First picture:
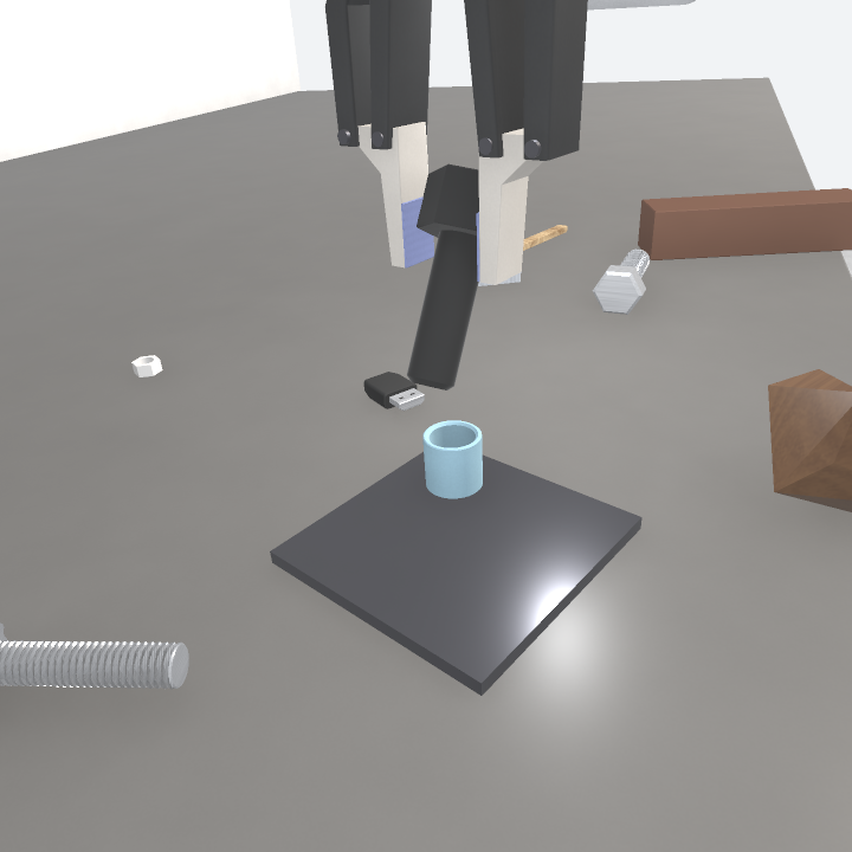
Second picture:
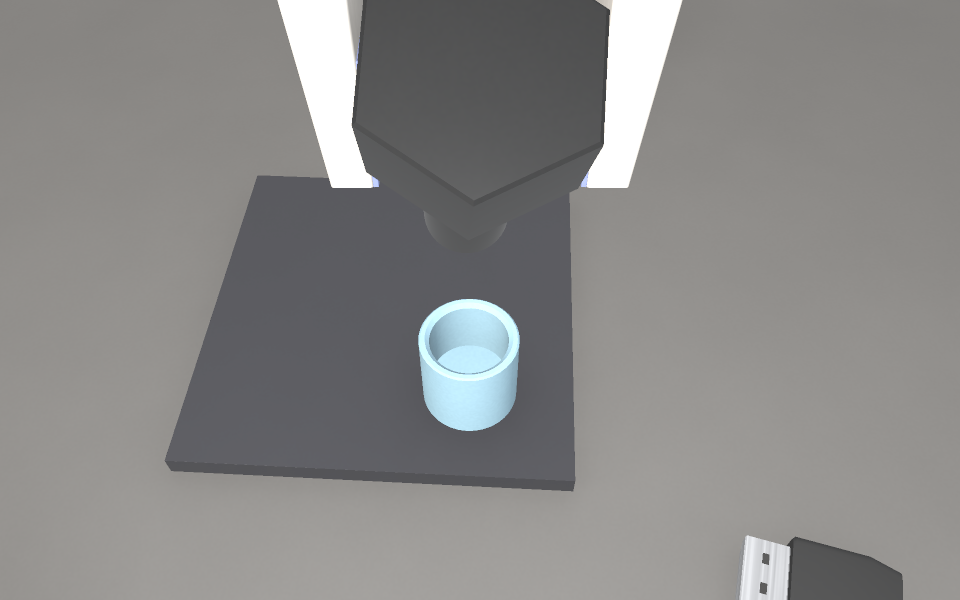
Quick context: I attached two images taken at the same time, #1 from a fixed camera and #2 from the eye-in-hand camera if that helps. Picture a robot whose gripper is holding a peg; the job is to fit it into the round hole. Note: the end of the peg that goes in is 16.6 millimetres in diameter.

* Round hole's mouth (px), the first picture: [452, 434]
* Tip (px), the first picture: [429, 386]
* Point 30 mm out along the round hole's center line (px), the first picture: [448, 359]
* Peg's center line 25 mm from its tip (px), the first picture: [446, 313]
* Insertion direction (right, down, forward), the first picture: [0.06, 0.87, 0.50]
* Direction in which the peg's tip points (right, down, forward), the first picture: [-0.23, 0.97, 0.07]
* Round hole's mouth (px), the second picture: [468, 337]
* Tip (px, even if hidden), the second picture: [465, 214]
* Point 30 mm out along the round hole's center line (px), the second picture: [467, 241]
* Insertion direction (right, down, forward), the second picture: [0.00, 0.62, 0.78]
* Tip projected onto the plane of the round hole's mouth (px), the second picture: [467, 293]
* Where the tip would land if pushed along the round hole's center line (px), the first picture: [433, 449]
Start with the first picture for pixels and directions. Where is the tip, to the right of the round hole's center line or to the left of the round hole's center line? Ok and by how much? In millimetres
Left, 7.2 mm
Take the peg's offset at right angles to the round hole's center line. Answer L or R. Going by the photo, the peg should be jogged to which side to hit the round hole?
R
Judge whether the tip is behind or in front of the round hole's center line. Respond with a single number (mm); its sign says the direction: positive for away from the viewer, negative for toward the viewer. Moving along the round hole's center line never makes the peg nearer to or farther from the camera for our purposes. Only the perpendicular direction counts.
-9.7
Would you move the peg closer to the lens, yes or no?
No
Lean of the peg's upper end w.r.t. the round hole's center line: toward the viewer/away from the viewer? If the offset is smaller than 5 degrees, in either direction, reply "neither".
Away
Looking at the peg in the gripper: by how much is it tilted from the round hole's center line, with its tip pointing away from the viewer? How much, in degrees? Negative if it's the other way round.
-26
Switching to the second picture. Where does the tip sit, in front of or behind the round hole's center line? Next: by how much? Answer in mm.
Behind, 12.1 mm
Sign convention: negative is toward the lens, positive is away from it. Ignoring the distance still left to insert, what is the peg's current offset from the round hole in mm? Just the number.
12.1
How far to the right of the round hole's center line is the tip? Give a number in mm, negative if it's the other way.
-0.1
